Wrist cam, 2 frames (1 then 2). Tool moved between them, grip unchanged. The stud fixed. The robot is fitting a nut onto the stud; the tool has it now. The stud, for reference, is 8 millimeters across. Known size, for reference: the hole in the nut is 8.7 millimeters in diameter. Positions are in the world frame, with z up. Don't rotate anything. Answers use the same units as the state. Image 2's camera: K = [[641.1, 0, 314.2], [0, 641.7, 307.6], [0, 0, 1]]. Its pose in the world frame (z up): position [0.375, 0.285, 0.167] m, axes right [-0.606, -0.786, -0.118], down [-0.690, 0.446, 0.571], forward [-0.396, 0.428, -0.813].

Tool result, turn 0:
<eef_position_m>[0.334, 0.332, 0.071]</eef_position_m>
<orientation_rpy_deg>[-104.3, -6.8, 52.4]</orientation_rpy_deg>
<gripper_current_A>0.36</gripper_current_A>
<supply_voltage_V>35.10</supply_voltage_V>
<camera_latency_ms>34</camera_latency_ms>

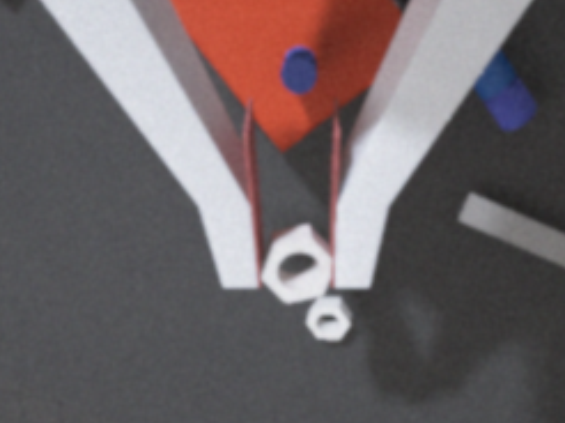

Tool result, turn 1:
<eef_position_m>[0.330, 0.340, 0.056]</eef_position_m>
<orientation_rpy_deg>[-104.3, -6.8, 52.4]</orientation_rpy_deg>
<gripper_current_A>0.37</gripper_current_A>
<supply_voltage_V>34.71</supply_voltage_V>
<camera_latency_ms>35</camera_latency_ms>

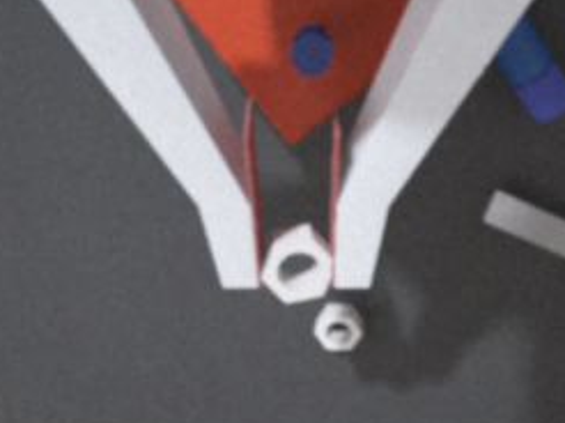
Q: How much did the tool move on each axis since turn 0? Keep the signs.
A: [-0.004, 0.008, -0.015]
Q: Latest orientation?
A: [-104.3, -6.8, 52.4]
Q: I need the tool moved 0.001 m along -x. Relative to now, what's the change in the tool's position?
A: [-0.001, 0.000, 0.000]
